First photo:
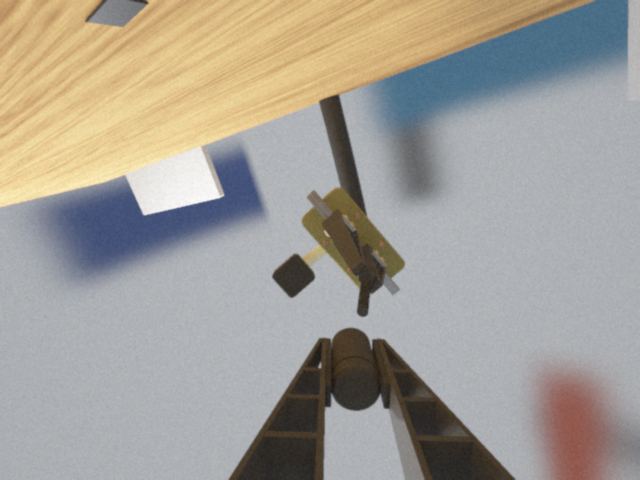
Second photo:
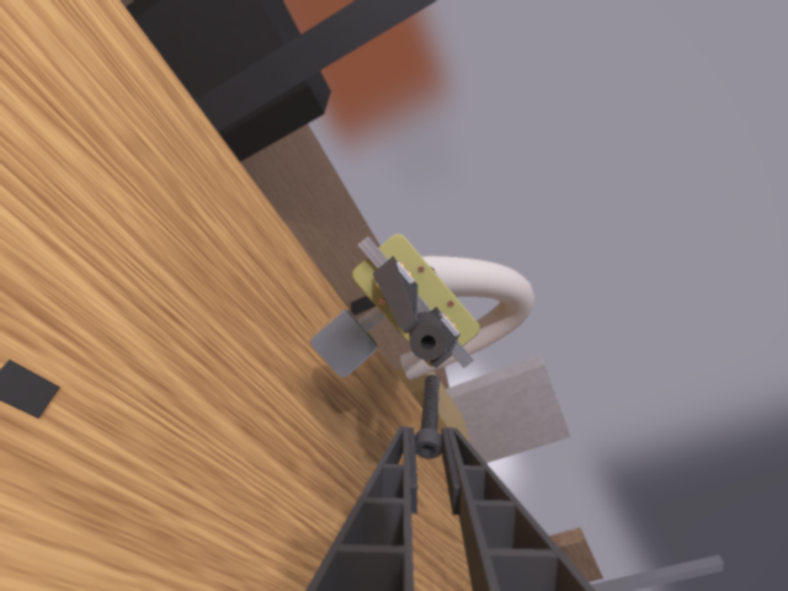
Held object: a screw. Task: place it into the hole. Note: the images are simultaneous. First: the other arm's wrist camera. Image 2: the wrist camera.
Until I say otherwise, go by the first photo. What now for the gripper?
Swing the screw's back end 12° left and 14° to the far side, pivoting on its tip. Move the screw 8.2 mm left and 4.3 mm to the far side. Then guide it straight in.
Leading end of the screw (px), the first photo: (362, 312)
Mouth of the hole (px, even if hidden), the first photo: (350, 345)
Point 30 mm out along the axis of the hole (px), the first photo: (347, 317)
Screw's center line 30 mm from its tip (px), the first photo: (366, 279)
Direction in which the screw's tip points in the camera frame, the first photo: [-0.19, 0.44, -0.88]
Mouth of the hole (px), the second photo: (428, 342)
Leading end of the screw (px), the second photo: (432, 379)
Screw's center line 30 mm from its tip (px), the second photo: (428, 436)
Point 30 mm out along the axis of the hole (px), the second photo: (433, 363)
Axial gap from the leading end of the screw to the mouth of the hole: 22.6 mm
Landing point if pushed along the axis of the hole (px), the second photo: (428, 361)
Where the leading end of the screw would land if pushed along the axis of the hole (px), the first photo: (367, 333)
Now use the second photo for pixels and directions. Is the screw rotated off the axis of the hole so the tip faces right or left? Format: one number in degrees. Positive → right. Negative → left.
10
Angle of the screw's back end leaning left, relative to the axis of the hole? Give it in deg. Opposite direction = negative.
10
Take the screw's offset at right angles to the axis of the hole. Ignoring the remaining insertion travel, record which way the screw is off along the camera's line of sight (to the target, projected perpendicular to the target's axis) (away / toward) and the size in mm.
Away, 9.1 mm
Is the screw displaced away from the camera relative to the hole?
Yes
